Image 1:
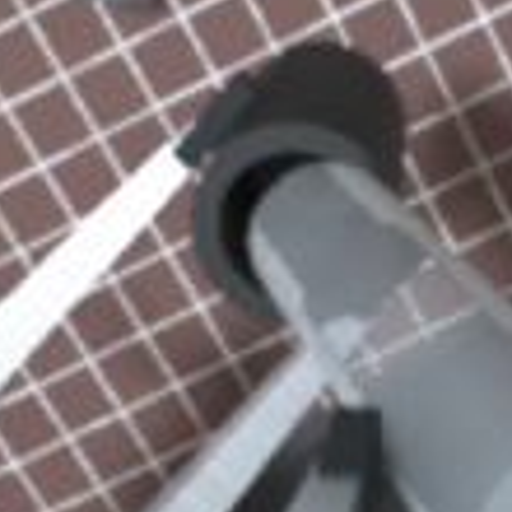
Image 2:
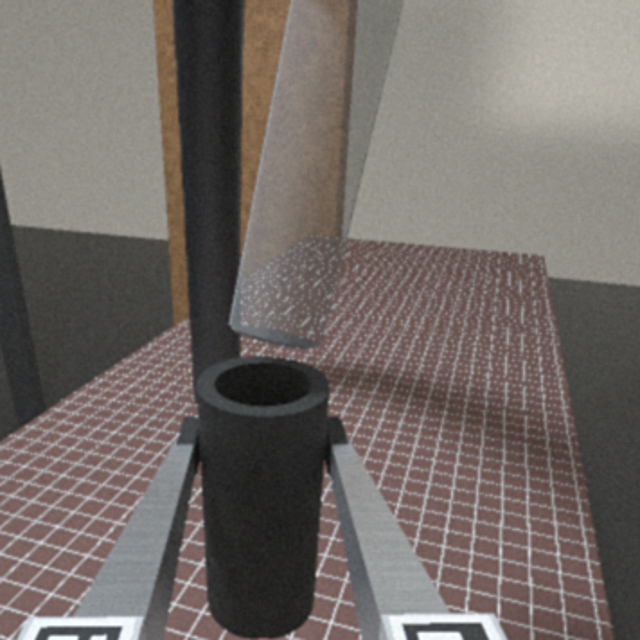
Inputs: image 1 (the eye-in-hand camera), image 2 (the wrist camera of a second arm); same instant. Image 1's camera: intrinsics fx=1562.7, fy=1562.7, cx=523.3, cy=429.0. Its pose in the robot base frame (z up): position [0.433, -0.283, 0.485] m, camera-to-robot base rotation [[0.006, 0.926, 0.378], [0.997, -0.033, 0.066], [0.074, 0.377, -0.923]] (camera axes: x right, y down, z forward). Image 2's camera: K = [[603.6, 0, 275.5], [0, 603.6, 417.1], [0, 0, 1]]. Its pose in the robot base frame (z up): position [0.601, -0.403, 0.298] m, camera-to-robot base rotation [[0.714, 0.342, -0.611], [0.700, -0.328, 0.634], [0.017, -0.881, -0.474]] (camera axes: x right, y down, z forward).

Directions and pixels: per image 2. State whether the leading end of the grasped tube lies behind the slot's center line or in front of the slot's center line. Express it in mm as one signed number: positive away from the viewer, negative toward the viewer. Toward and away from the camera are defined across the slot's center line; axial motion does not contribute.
5.1
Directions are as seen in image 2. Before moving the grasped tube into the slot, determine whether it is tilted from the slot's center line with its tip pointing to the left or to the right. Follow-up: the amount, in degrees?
left, 11 deg
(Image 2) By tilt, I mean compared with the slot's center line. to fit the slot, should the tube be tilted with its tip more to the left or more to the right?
right
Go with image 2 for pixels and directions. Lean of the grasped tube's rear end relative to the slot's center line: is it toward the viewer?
no
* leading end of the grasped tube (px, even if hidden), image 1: [325, 237]
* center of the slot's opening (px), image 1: [295, 227]
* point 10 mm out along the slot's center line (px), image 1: [291, 245]
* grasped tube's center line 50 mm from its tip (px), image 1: [410, 337]
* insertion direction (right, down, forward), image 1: [-0.06, -0.40, 0.92]
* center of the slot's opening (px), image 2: [263, 383]
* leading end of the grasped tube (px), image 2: [275, 336]
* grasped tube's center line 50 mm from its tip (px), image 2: [319, 129]
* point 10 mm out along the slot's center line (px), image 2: [263, 347]
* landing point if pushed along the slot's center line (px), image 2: [274, 374]
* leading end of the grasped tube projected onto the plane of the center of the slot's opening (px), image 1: [329, 218]
